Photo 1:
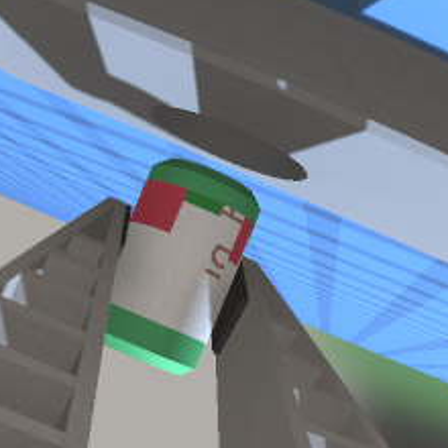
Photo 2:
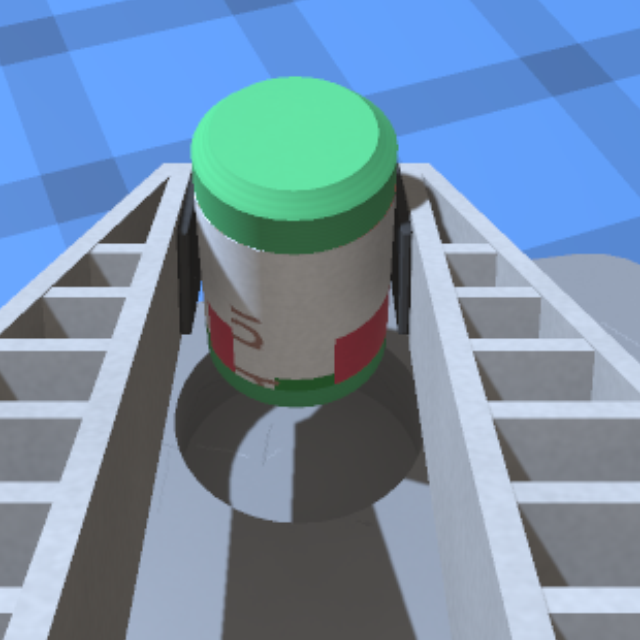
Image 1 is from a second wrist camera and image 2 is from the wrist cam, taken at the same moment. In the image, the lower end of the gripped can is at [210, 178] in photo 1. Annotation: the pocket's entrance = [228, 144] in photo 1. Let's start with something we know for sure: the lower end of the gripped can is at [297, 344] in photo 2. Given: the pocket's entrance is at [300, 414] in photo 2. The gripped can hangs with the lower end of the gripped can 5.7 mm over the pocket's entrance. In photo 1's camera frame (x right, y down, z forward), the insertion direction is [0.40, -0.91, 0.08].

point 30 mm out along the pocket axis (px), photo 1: [158, 307]
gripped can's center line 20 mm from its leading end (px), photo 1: [166, 283]
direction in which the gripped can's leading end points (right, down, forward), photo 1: [0.39, -0.91, 0.13]
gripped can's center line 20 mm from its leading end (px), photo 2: [295, 226]
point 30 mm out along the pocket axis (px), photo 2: [298, 228]
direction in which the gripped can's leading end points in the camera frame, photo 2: [0.00, 0.72, 0.69]
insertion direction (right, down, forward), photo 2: [0.00, 0.75, 0.66]
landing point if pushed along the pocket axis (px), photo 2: [297, 376]
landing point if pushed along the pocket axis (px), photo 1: [223, 149]
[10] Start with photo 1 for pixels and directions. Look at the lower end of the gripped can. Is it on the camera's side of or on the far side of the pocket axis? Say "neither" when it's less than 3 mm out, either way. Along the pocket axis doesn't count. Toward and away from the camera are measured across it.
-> far side
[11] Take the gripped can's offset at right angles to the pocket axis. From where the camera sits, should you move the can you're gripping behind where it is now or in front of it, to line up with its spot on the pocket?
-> In front
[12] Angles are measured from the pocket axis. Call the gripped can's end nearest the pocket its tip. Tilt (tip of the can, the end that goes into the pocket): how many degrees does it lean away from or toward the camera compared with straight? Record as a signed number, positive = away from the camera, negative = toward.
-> 3°
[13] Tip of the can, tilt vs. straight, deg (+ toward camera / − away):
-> -3°
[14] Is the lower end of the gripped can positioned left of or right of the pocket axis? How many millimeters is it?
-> 0.5 mm left
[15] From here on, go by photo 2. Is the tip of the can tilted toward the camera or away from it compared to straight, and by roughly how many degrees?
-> Away from the camera, 3°
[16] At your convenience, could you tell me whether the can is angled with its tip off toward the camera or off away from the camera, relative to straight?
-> Away
